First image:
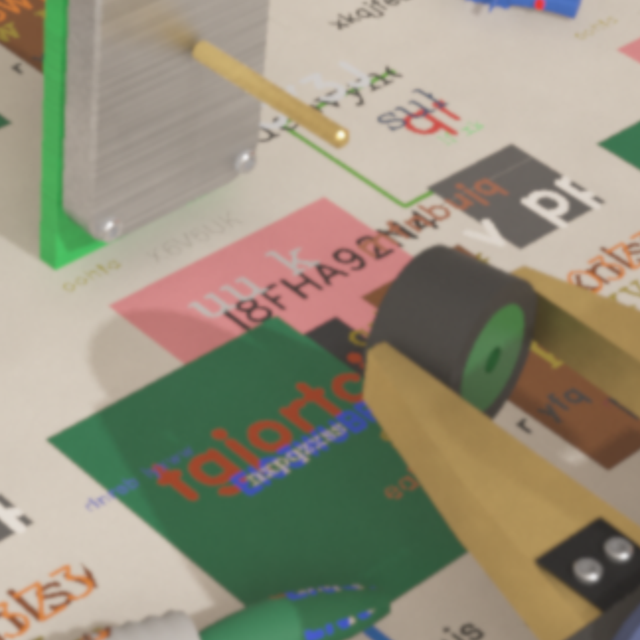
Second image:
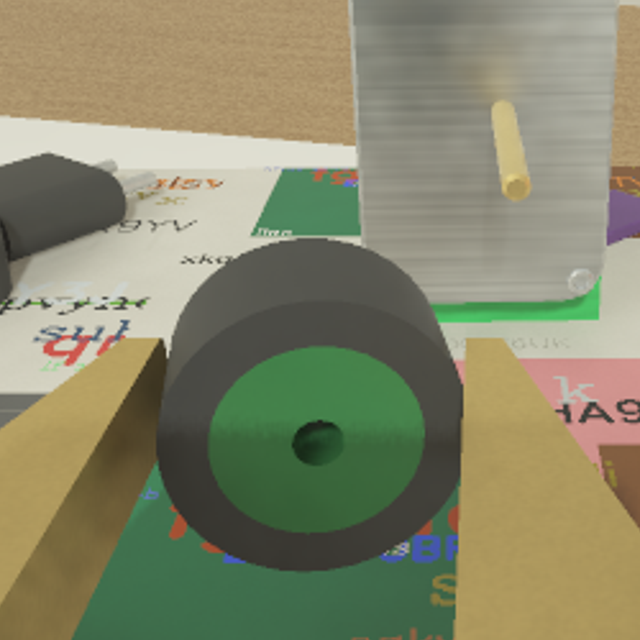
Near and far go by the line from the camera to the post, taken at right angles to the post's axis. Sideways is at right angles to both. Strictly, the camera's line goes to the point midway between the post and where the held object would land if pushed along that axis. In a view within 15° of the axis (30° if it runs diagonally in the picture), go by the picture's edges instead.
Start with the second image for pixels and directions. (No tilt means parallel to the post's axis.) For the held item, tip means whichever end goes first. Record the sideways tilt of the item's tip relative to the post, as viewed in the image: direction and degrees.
Left, 9.6°

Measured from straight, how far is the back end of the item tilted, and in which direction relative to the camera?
2.9°, toward the camera

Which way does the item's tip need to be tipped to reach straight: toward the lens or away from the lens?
Toward the lens, by 2.9°.

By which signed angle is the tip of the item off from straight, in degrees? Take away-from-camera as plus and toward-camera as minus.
+2.9°

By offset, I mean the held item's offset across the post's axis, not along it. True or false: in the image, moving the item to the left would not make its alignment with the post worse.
False

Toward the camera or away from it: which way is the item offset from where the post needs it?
Away
